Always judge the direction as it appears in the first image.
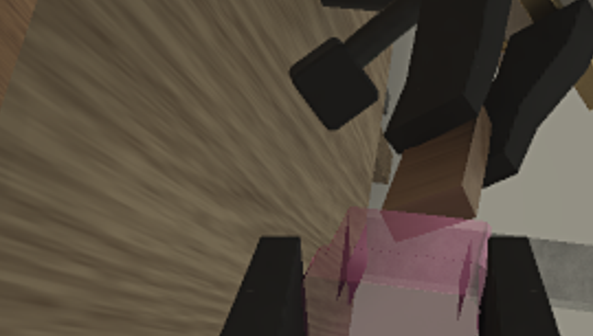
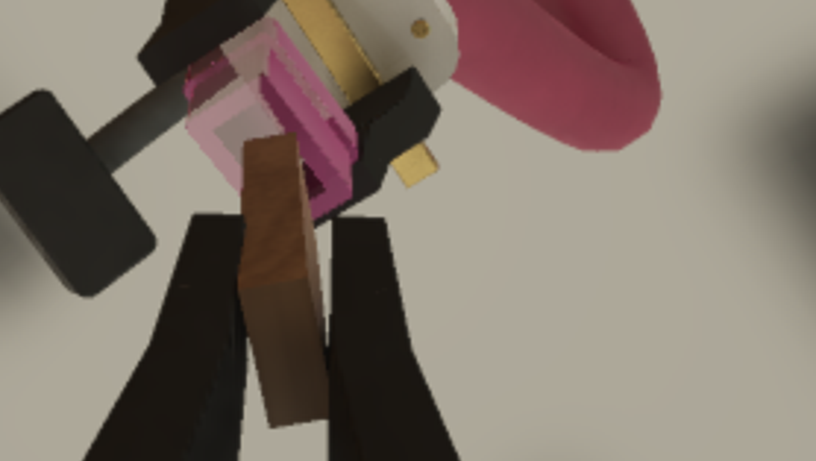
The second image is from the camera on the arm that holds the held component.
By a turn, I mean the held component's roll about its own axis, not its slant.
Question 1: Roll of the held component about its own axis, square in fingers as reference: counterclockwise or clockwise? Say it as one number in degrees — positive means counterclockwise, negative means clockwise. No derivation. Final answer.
-11
